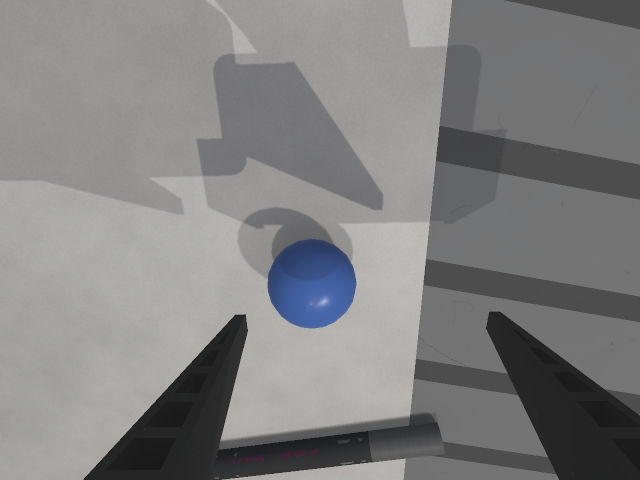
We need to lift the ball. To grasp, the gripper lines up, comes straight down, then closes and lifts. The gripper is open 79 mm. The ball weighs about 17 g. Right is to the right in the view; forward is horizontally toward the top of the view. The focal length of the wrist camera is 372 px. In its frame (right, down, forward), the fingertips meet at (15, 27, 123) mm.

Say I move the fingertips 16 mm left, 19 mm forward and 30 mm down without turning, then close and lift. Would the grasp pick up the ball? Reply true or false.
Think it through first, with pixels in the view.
Open fingertips: (218, 233) and (424, 229)
Their height above the table: 25 mm
Way in: clear.
Between the pads: nothing. They close 5 mm to the side of it.
Answer: false

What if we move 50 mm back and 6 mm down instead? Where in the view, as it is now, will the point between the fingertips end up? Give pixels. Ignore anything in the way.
(358, 413)

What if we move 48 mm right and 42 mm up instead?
(597, 441)
